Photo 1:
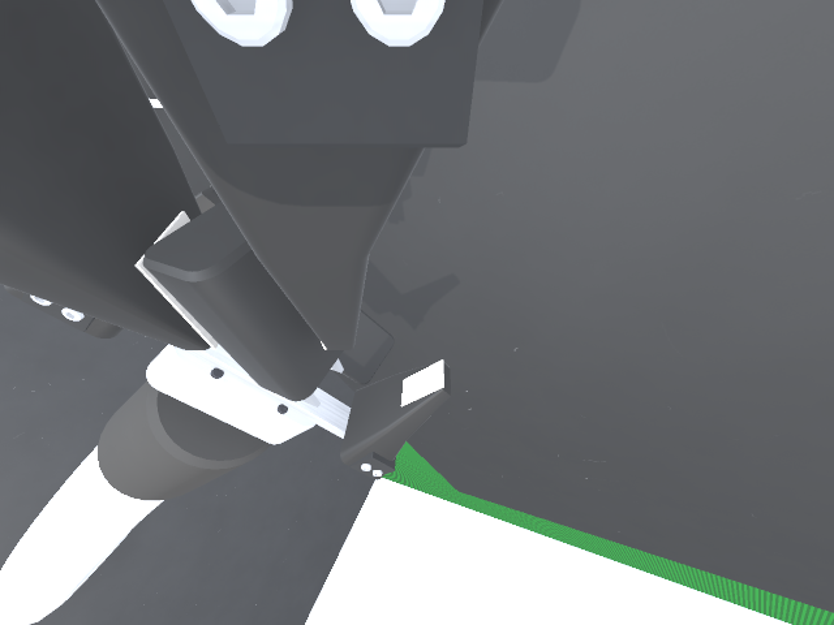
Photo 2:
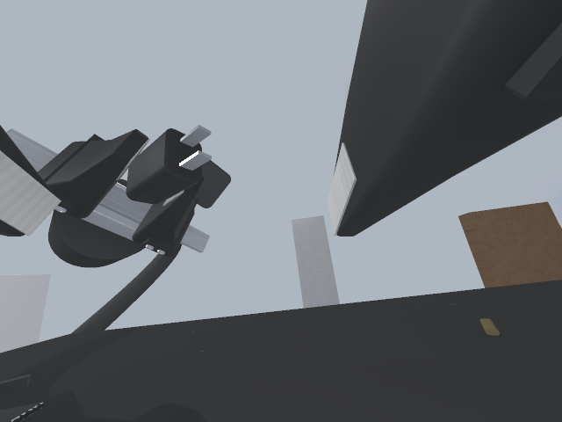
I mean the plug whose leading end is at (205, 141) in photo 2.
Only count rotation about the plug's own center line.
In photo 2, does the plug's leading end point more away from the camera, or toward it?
toward
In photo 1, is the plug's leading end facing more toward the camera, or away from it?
away
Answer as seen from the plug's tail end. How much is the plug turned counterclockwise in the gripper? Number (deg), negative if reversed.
-25
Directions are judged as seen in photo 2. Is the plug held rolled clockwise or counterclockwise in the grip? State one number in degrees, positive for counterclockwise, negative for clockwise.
25
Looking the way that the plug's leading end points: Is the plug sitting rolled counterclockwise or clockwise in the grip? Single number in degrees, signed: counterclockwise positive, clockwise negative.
-25
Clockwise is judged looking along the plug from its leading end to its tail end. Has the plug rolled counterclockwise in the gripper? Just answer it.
yes
